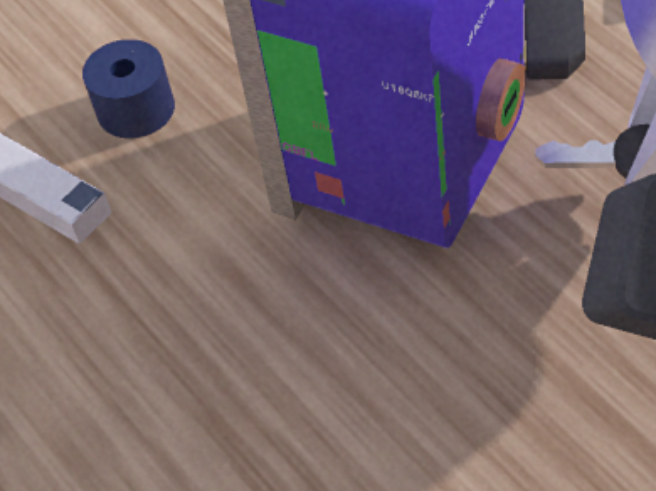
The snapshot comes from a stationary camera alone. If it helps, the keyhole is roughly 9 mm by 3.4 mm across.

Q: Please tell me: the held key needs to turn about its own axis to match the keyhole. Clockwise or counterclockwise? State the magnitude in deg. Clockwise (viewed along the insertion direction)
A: Can't tell exactly from this view: somewhere between 12° clockwise and 17° counterclockwise. I'd look again from closer, or from another side.
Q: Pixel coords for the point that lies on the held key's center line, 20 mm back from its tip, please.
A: (601, 153)
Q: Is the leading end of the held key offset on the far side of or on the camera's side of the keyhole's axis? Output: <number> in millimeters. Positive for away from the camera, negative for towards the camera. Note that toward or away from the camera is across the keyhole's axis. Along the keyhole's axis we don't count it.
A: 16
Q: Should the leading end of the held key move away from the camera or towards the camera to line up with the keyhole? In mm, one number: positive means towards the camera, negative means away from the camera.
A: 16
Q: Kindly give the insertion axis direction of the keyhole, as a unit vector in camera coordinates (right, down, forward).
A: [-0.91, -0.32, 0.25]
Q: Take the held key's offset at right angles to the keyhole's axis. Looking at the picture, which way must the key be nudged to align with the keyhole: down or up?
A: Up
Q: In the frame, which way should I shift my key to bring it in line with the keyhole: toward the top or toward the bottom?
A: top
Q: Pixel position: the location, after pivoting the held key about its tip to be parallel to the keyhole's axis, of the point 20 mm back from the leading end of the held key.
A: (597, 172)
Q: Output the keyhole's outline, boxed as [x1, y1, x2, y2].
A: [504, 88, 516, 117]
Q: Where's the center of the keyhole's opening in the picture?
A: (510, 102)
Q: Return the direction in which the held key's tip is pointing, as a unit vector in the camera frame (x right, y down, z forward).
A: [-0.98, -0.03, 0.20]
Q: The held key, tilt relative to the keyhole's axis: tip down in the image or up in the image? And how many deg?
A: 16° down
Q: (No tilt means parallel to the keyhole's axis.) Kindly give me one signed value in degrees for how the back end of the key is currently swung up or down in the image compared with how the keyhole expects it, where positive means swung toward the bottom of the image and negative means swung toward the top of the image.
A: -16°
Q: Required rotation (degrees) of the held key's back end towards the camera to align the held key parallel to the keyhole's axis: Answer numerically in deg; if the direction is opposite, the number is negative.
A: 7
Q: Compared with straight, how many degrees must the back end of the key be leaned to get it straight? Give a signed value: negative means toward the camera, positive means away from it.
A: -7°
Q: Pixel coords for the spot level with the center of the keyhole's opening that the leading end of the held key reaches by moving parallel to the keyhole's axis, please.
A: (512, 147)
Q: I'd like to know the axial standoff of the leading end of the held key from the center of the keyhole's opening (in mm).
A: 8
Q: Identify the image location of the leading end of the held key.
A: (535, 154)
